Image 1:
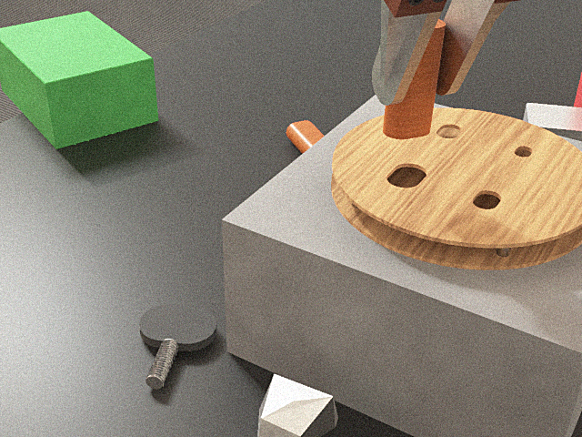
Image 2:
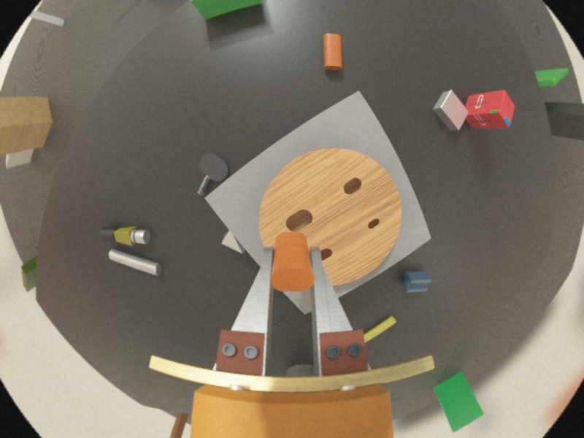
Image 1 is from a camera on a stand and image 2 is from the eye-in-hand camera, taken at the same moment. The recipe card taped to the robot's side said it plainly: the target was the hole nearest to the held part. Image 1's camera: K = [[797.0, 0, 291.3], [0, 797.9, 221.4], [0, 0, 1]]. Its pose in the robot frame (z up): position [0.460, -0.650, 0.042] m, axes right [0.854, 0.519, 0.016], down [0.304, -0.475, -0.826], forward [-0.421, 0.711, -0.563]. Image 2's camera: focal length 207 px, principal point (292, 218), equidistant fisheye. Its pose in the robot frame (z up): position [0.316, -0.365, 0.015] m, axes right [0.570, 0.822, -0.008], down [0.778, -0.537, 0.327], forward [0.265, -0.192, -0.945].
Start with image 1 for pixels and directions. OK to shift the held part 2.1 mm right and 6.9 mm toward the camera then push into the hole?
No. That move goes the wrong way. Swing the held part's back end 2.1° toward the camera, pivoting on its tip. Twist it 34.7° counterclockwise, as seen from its back end. Shift the held part 2.1 mm right and 6.9 mm away from the camera. Then guide it straight in.
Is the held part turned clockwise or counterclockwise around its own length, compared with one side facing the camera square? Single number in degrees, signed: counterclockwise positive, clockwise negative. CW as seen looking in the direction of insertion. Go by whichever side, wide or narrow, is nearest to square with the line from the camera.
34.0
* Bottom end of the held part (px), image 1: (406, 131)
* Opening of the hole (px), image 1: (407, 175)
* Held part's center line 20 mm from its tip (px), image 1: (412, 81)
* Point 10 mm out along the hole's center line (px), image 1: (409, 153)
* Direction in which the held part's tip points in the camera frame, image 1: [-0.04, 0.84, 0.54]
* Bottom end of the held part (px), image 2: (290, 241)
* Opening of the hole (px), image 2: (299, 221)
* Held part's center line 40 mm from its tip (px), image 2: (292, 278)
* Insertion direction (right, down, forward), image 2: [0.01, -0.33, 0.95]
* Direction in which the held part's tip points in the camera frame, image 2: [-0.02, -0.31, 0.95]
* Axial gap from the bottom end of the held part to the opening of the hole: 23.3 mm
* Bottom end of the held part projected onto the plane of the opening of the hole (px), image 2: (291, 227)
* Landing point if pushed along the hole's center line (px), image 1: (400, 183)
